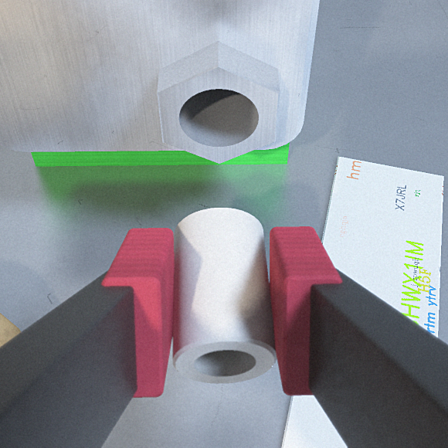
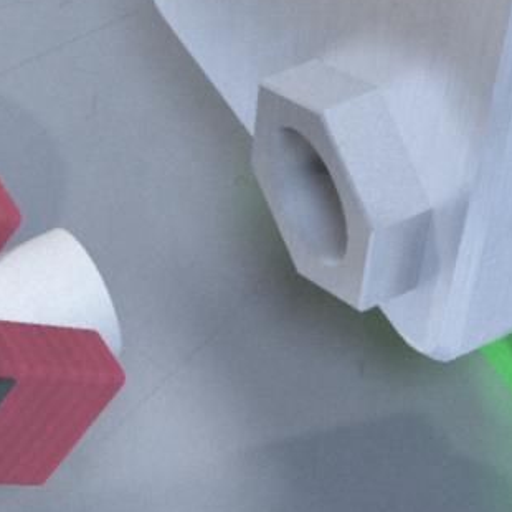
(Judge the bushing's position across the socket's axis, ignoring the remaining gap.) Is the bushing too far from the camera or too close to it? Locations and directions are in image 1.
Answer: Too far from the camera, by 2.1 mm.
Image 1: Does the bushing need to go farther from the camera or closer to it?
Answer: Closer to the camera, by 2.1 mm.
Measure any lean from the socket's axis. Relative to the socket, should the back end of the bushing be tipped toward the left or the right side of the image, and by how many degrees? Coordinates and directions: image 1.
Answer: Toward the left side, 2 degrees
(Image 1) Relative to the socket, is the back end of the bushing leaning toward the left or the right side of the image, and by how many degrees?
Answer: Toward the right side, 2 degrees
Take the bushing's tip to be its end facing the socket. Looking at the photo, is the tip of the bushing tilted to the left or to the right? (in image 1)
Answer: To the left.
